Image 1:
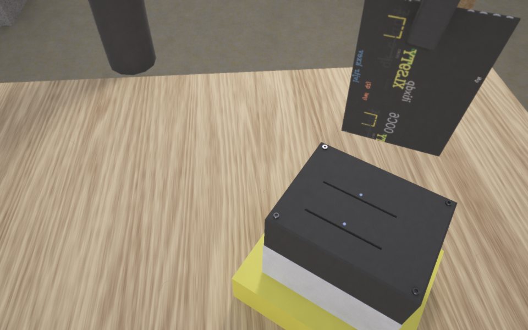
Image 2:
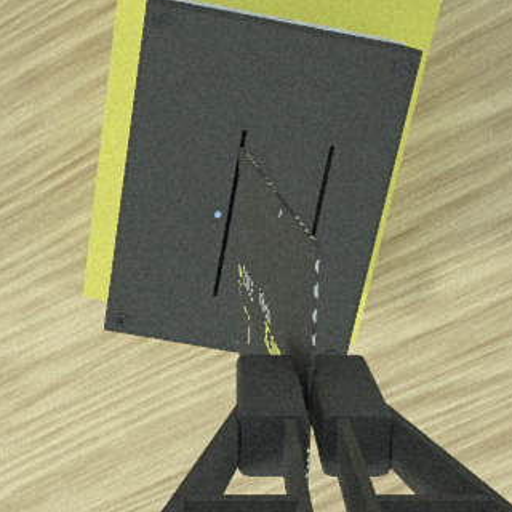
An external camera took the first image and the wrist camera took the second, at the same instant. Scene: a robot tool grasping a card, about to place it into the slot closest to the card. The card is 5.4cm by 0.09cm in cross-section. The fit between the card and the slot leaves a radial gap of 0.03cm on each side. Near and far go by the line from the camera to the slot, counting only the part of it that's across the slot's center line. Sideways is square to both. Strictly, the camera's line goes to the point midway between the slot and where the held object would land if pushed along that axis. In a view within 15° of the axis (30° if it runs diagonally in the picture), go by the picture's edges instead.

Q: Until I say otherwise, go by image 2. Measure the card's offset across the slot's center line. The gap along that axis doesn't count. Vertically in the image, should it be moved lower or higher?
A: Lower

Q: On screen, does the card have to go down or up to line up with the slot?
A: Down

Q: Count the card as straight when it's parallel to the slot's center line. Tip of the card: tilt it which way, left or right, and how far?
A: 8° to the right

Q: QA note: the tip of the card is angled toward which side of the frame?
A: Left

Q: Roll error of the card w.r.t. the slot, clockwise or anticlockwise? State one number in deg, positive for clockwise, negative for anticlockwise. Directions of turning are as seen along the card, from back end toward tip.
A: -10

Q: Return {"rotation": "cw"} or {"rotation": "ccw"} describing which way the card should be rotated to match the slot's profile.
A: {"rotation": "cw"}

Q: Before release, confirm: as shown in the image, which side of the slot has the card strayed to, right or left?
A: Right

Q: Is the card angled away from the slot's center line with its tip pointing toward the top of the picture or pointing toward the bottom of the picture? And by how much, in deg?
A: Up, 2 degrees
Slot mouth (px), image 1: [358, 198]
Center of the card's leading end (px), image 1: [388, 142]
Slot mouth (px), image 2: [229, 216]
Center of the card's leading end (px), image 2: [239, 253]
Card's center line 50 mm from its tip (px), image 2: [273, 323]
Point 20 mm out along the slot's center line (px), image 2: [228, 231]
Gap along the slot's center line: 62.1 mm
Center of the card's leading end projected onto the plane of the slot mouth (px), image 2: [239, 203]
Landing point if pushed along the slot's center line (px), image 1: [363, 204]

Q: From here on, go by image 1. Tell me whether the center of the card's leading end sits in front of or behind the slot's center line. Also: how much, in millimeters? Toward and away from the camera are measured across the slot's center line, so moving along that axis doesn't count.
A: In front, 3.1 mm

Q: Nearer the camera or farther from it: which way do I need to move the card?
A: Farther from it.
